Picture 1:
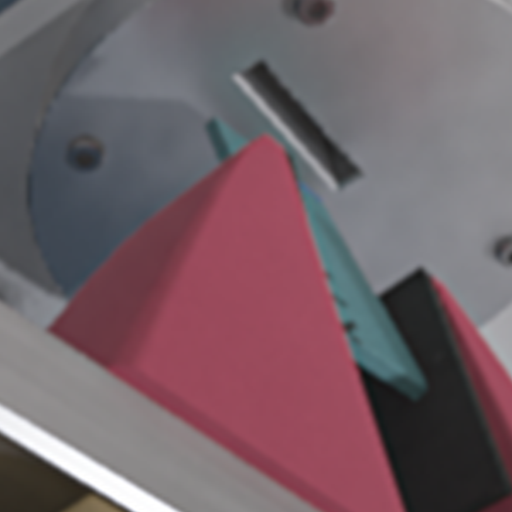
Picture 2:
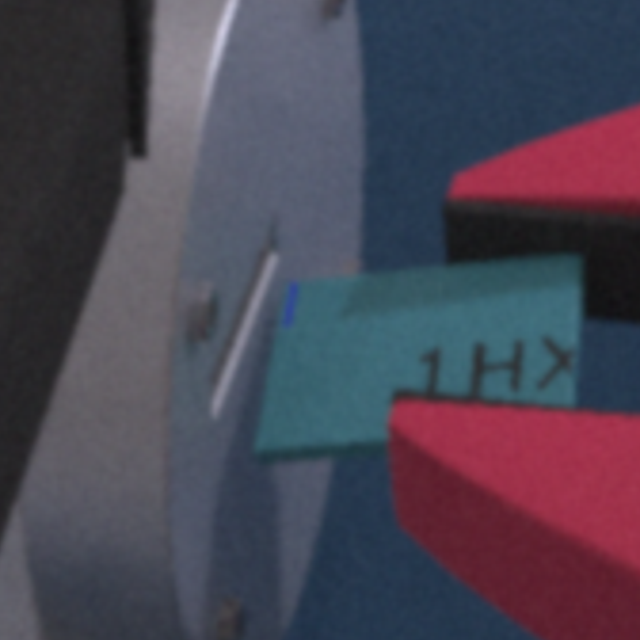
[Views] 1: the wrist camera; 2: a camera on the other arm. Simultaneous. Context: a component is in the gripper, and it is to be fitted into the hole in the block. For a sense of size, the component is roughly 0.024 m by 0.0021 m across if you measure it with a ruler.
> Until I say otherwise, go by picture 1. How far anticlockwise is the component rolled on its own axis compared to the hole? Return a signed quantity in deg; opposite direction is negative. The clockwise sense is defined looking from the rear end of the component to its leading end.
7
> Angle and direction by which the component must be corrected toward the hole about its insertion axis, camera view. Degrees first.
7° clockwise
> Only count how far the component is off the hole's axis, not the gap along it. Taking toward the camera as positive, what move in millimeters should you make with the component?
2.8 mm
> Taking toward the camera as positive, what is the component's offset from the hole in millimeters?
-2.8 mm
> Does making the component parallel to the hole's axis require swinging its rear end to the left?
yes
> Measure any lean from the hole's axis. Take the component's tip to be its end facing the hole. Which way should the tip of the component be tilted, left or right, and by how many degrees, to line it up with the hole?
Right, 11 degrees
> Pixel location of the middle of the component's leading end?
[263, 161]
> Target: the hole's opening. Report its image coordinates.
[301, 127]
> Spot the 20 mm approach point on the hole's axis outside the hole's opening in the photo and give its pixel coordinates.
[330, 235]
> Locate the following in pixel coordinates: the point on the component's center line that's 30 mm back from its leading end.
[352, 338]
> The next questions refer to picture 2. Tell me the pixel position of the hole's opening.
[245, 313]
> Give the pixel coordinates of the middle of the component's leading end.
[271, 371]
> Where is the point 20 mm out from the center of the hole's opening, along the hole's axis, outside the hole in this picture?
[437, 333]
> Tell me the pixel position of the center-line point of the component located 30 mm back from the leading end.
[556, 345]
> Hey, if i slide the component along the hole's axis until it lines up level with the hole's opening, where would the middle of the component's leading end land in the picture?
[249, 368]
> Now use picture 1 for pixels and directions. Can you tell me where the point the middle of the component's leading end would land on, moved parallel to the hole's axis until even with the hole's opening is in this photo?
[261, 151]
